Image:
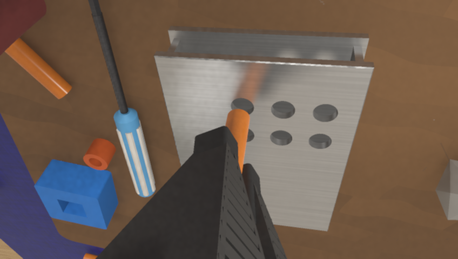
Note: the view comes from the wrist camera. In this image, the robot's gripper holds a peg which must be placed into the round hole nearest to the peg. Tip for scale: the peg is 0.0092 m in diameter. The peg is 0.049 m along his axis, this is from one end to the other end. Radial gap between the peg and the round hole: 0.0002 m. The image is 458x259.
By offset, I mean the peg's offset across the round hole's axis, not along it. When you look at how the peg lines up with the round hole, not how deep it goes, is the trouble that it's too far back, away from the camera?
Yes

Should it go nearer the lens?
Yes

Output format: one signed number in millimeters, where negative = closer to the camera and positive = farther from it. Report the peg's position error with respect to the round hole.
2.9
